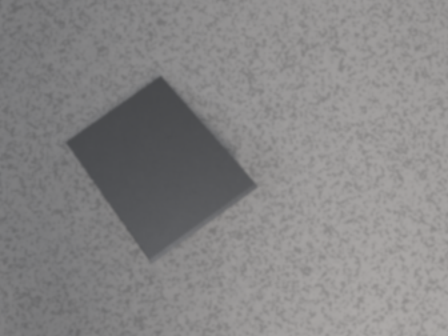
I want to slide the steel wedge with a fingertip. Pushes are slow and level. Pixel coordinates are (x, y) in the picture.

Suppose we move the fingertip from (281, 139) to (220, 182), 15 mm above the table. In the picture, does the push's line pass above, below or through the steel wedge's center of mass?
Below it

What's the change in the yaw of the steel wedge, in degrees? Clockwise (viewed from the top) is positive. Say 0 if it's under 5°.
20
